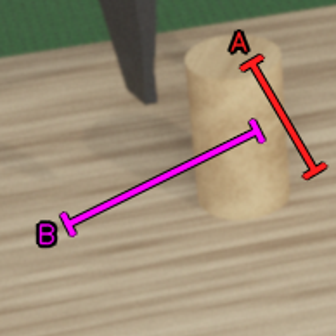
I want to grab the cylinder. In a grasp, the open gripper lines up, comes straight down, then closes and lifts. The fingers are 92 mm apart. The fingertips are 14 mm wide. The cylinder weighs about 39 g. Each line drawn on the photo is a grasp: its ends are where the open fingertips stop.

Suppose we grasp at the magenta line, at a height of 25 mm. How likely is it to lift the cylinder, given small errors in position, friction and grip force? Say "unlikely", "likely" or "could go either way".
unlikely
